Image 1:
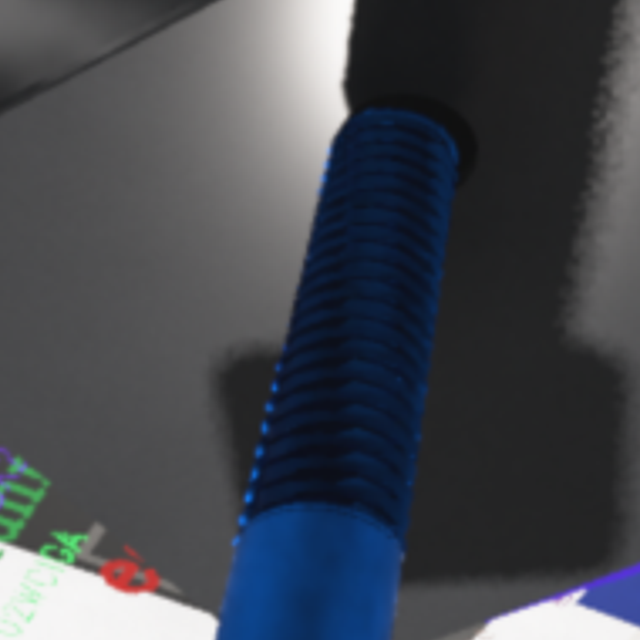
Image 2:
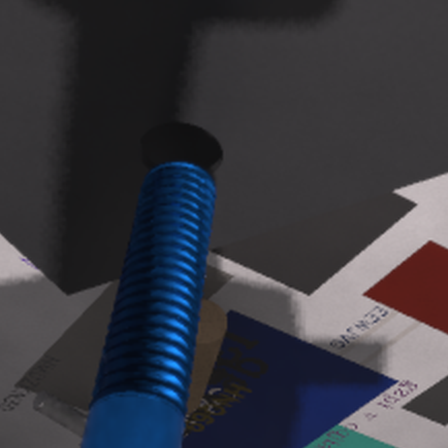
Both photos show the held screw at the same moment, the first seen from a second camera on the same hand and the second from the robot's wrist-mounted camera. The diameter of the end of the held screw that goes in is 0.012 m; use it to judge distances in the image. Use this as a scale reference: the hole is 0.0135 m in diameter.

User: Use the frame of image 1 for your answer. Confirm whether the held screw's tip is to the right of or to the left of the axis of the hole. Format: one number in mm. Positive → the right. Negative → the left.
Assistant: -1.1
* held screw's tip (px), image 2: (179, 186)
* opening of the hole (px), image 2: (180, 152)
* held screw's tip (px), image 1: (395, 151)
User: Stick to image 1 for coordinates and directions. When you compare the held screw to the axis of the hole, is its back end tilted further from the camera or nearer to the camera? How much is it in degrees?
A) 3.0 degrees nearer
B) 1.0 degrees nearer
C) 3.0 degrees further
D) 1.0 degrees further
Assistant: C
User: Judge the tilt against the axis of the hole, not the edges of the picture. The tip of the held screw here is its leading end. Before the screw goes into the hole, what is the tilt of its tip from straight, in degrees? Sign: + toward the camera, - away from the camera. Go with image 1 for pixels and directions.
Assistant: +3.0°
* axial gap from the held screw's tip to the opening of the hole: 4.1 mm
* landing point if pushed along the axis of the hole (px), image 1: (400, 122)
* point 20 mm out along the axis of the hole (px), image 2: (161, 254)
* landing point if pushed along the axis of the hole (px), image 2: (183, 167)
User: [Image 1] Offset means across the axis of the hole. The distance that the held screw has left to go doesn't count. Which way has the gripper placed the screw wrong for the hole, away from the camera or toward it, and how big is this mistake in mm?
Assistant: Toward the camera, 3.1 mm.
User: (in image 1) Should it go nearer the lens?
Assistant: No
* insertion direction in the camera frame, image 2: [0.01, -0.60, 0.80]
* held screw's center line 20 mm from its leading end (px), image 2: (160, 288)
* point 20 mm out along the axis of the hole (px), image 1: (378, 308)
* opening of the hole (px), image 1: (407, 148)
